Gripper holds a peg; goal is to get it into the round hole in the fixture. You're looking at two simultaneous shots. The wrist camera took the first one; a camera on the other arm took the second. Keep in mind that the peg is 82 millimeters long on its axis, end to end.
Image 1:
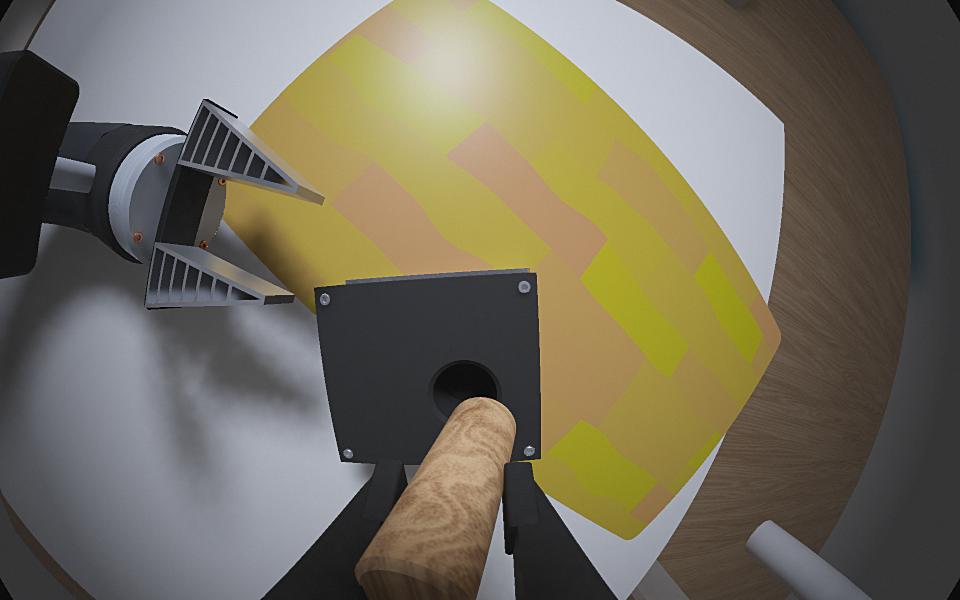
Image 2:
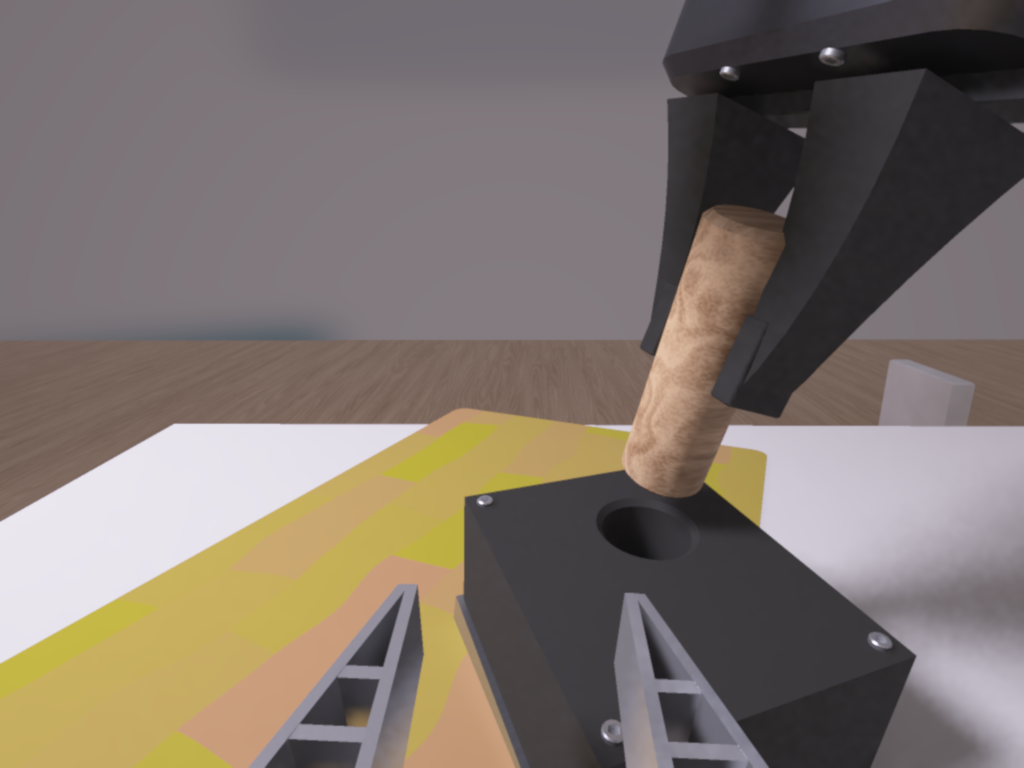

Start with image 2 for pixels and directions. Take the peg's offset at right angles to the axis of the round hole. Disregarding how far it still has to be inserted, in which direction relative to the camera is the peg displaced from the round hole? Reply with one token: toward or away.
away

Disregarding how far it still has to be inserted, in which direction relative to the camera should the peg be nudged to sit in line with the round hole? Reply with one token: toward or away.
toward

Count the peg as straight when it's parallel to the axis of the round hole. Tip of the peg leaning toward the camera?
No

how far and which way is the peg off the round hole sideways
2 mm right

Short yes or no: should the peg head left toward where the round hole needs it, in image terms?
Yes

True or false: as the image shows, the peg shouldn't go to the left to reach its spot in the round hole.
False

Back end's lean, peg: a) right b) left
a

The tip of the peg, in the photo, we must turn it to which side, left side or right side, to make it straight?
right

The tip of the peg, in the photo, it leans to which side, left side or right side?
left
